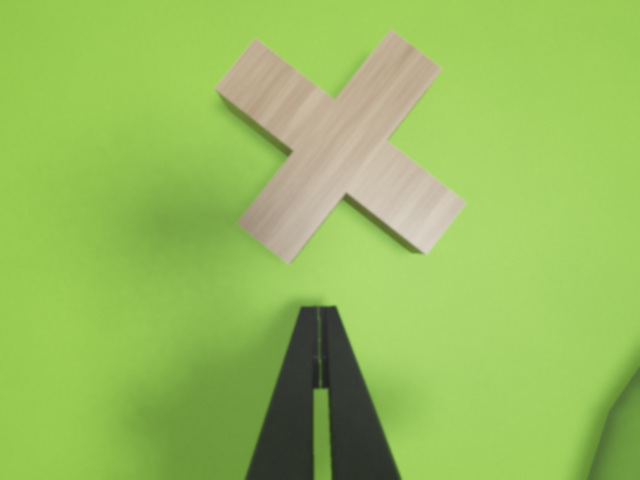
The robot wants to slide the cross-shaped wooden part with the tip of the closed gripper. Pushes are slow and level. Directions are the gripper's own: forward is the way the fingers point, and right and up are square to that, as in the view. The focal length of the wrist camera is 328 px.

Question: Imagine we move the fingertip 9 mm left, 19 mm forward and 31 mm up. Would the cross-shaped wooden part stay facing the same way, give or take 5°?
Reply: No.

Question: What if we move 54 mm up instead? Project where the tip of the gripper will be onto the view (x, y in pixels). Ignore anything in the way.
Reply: (315, 178)

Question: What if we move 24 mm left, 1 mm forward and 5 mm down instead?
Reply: (255, 331)

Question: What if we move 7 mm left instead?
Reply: (299, 321)
